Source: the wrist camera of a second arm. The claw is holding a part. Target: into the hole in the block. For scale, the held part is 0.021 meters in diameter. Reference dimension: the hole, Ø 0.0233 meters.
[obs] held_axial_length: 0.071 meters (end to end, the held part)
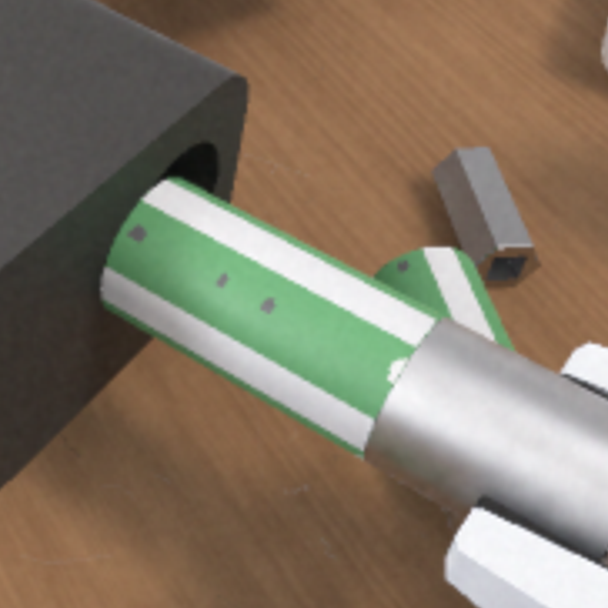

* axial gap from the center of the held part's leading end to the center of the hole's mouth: 0 mm
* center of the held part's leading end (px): (144,244)
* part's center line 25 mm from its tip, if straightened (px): (295,334)
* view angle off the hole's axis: 68°
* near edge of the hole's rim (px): (146,197)
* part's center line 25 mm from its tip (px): (297,329)
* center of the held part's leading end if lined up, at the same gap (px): (175,216)
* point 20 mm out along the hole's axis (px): (290,282)
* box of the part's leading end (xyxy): [98, 176, 186, 310]
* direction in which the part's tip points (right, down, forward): [-0.79, -0.46, 0.40]
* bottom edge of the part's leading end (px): (108,309)
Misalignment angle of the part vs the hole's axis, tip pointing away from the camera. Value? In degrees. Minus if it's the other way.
1
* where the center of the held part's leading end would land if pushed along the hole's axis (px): (141,242)
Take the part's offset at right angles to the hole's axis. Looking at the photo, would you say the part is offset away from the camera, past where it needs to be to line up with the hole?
No
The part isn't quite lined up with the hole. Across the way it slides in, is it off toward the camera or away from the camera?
toward
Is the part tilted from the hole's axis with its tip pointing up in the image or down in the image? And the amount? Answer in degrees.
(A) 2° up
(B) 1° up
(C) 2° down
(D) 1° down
C
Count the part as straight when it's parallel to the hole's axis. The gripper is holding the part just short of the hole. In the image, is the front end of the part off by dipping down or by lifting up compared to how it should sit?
down
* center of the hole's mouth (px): (172,214)
